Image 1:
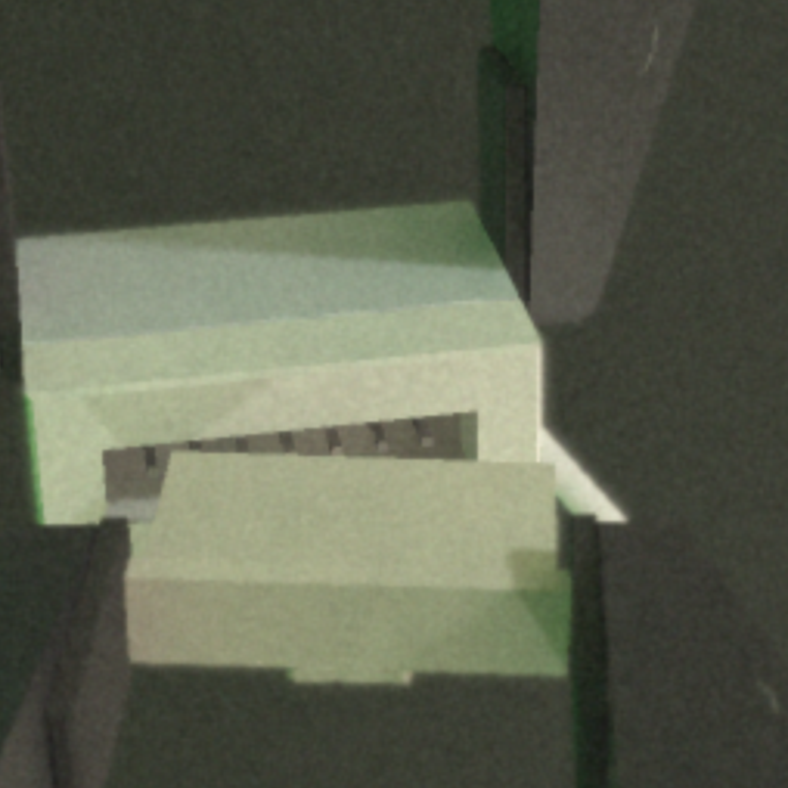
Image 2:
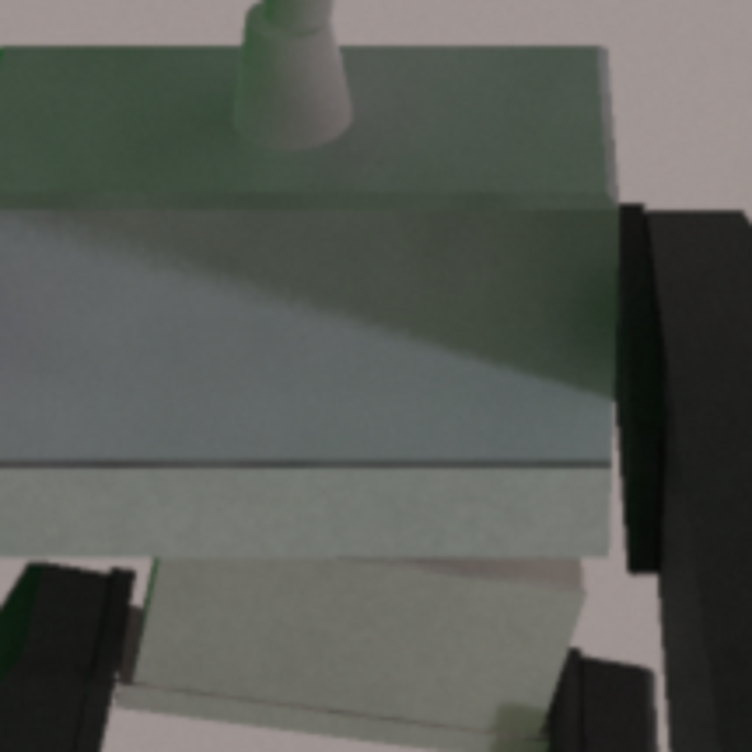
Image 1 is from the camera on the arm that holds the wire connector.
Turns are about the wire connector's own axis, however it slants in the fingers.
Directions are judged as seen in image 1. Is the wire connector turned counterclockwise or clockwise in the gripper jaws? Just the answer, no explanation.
Clockwise

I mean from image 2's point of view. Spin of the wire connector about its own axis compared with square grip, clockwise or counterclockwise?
Counterclockwise

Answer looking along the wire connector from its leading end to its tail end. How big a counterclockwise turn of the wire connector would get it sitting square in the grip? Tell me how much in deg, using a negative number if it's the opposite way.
-2
